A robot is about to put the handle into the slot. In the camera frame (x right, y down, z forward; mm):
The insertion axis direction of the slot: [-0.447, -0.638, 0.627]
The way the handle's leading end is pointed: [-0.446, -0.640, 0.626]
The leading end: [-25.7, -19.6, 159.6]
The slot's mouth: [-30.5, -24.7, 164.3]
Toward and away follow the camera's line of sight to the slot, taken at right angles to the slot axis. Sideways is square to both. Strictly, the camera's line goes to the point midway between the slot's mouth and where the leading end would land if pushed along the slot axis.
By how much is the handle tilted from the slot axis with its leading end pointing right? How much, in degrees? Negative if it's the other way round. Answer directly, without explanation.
0
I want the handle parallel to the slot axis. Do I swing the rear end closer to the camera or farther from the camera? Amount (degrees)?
0°
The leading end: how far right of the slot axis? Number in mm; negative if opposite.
1
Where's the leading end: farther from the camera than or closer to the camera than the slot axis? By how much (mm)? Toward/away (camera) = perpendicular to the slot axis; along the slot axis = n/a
1 mm farther
